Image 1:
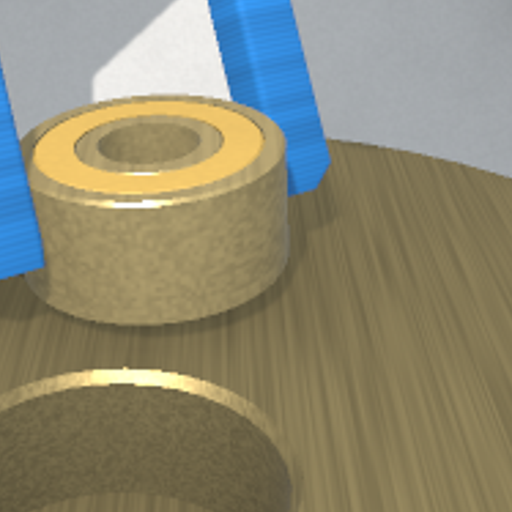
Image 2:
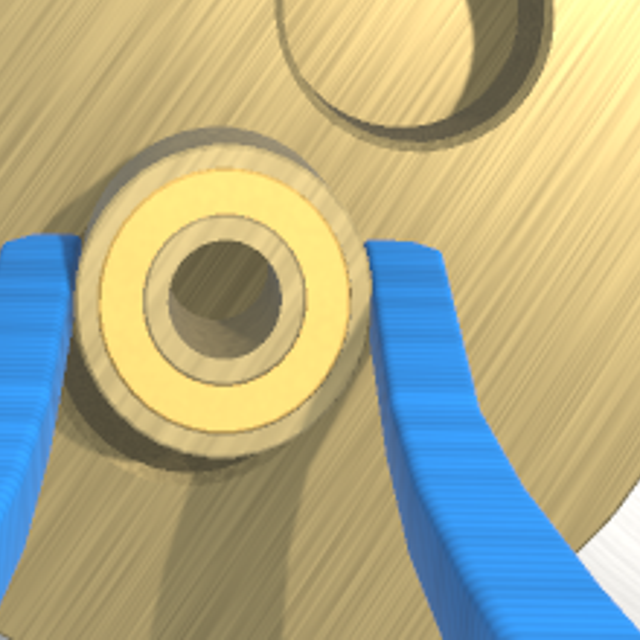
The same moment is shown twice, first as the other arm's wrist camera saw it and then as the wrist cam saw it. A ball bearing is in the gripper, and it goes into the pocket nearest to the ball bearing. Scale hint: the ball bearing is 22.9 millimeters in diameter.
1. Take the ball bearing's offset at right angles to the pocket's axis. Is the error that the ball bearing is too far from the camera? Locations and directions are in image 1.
No
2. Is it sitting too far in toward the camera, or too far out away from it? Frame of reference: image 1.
Too far in toward the camera
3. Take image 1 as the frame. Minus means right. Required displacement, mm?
1 mm
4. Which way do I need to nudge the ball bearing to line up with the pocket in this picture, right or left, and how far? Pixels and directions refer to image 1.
Left, 1 mm
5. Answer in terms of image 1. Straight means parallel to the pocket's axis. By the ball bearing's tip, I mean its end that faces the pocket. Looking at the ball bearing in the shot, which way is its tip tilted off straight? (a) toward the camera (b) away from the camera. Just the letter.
b
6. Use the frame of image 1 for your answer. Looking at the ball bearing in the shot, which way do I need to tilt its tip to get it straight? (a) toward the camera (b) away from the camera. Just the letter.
a
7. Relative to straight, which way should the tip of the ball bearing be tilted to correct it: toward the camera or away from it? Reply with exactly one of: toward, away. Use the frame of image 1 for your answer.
toward
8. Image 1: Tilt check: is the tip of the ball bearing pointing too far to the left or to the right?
right
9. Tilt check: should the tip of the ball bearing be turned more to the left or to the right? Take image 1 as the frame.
left
